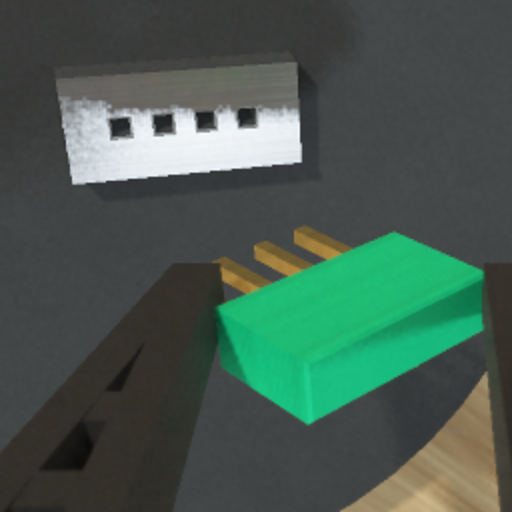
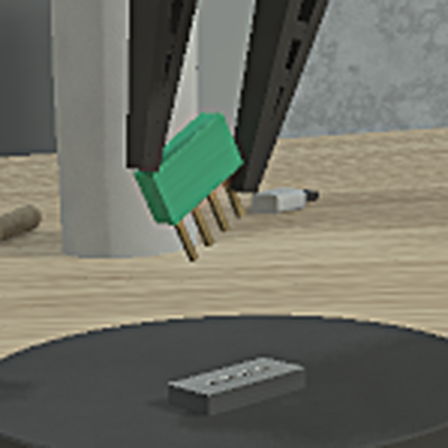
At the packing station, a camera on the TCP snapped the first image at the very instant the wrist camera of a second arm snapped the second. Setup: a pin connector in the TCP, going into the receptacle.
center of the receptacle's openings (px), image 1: (185, 123)
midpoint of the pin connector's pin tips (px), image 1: (240, 257)
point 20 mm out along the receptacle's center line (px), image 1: (206, 185)
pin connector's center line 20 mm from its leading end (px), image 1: (375, 330)
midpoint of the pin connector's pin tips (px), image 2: (217, 237)
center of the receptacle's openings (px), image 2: (236, 375)
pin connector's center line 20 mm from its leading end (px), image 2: (183, 157)
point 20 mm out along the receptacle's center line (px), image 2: (236, 285)
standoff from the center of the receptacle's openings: 30.2 mm
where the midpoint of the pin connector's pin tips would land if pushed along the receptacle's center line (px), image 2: (219, 374)
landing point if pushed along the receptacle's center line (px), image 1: (202, 150)
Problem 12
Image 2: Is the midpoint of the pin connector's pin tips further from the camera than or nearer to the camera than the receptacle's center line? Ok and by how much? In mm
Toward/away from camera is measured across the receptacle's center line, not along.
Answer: further, 1.6 mm
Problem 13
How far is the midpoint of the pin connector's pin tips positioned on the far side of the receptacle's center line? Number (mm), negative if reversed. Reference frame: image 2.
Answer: +1.6
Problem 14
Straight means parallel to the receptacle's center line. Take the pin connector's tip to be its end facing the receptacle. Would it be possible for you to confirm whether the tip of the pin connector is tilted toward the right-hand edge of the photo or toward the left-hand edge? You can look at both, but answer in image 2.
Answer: It is tilted toward the right-hand edge.
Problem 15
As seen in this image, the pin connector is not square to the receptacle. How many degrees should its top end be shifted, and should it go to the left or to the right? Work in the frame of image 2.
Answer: 19 degrees, to the right
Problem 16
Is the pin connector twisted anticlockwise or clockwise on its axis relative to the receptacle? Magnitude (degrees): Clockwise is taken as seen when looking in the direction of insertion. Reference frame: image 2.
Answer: anticlockwise, 1 degree
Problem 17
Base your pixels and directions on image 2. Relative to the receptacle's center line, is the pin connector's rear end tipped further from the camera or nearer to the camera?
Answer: nearer
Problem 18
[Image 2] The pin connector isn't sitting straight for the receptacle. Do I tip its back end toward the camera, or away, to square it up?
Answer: Away
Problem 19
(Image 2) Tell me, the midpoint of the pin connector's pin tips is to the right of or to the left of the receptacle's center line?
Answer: left
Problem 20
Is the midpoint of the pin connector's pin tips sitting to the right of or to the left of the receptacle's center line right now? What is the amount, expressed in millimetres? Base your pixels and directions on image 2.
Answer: left, 3.8 mm
